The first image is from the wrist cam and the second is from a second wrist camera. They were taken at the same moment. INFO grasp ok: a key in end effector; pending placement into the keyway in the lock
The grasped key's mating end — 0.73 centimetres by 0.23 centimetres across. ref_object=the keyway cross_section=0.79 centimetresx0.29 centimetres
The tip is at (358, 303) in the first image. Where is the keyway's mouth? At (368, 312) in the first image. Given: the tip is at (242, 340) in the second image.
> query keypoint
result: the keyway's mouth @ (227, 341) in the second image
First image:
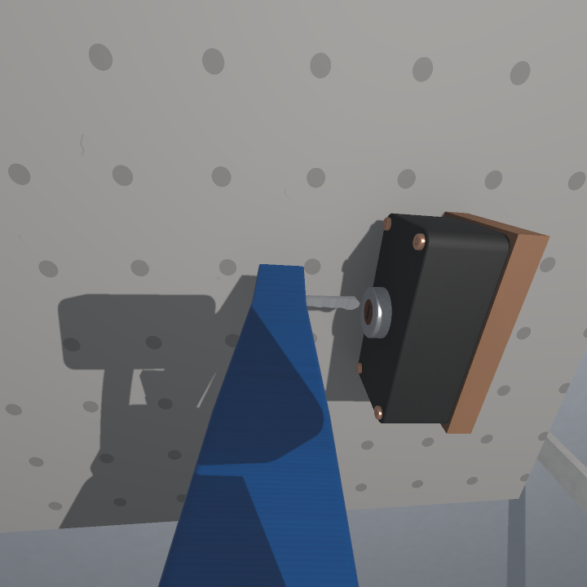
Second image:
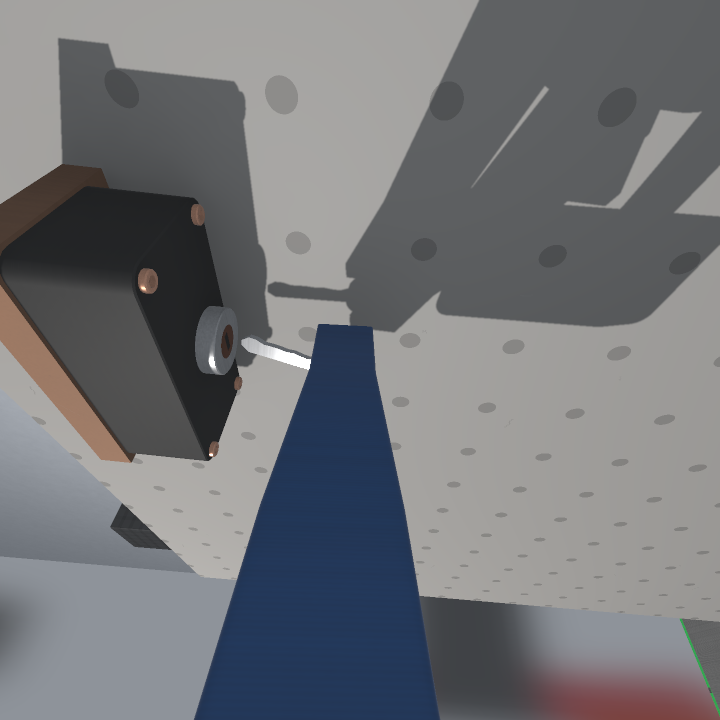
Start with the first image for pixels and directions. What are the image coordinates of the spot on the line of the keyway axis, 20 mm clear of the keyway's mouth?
(329, 310)
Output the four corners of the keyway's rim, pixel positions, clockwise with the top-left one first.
(368, 303), (370, 306), (367, 320), (366, 317)
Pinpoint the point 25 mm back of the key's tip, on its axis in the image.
(313, 302)
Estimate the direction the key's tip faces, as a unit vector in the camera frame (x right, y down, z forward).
[0.96, 0.03, 0.29]
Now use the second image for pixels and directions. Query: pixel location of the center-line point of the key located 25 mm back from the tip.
(301, 358)
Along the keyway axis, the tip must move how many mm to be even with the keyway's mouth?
4 mm
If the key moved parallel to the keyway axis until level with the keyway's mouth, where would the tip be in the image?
(231, 339)
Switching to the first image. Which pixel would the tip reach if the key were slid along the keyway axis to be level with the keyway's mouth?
(366, 304)
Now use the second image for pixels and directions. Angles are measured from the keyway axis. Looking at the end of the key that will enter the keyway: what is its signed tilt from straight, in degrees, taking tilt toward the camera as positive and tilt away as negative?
-5°
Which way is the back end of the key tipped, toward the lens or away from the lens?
Toward the lens
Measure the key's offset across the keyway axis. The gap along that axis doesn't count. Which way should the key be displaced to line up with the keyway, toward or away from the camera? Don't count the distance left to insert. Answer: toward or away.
toward
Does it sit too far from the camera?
Yes.
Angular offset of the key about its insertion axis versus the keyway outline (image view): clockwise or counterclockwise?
clockwise
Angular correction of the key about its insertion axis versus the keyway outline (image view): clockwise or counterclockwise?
counterclockwise
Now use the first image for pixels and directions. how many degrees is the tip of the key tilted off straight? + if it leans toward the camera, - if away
-11°
